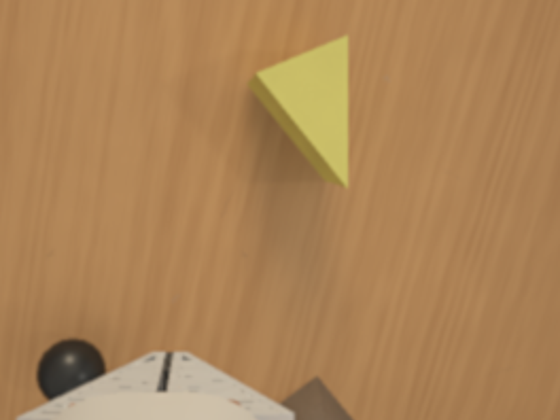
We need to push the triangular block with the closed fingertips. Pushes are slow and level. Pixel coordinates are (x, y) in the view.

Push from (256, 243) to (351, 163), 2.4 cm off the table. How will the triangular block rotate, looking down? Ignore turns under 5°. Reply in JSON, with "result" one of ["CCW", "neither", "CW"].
{"result": "CCW"}
